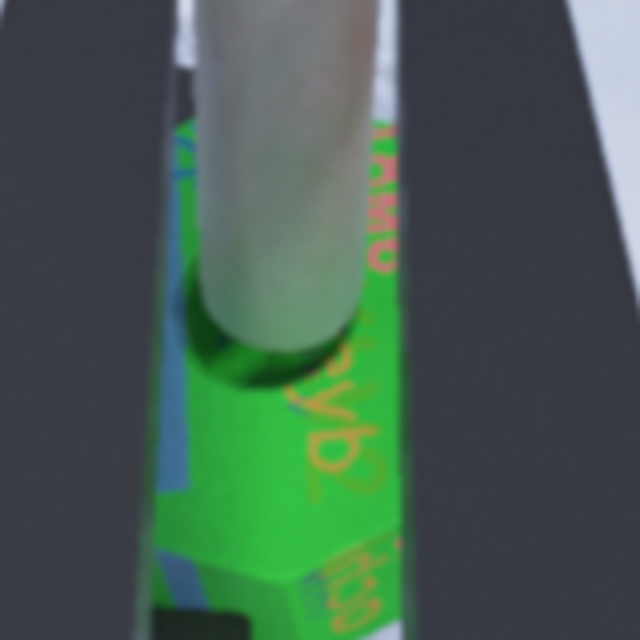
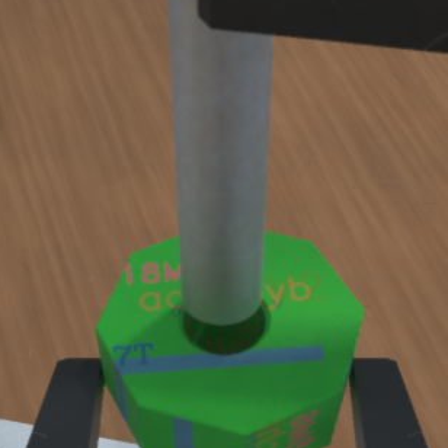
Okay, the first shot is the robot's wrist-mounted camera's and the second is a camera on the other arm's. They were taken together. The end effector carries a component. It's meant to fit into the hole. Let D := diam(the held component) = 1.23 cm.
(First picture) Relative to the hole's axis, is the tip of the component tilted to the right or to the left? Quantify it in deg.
7.2 degrees left
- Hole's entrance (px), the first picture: (265, 306)
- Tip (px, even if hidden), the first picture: (281, 282)
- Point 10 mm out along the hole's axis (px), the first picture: (249, 239)
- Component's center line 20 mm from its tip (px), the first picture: (284, 137)
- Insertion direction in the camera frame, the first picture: [0.11, 0.64, 0.76]
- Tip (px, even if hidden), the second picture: (221, 299)
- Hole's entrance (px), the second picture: (224, 318)
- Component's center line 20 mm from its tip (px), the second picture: (221, 194)
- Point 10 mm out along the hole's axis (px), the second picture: (225, 276)
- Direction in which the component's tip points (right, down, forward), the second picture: [0.00, 0.67, 0.75]
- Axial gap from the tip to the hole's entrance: 3 mm
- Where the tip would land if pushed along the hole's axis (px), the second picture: (221, 310)
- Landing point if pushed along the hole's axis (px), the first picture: (286, 300)
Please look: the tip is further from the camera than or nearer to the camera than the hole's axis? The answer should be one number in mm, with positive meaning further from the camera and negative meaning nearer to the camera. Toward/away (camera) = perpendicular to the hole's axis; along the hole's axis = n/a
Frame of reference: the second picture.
2
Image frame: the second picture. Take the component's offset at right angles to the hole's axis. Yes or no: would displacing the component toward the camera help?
Yes
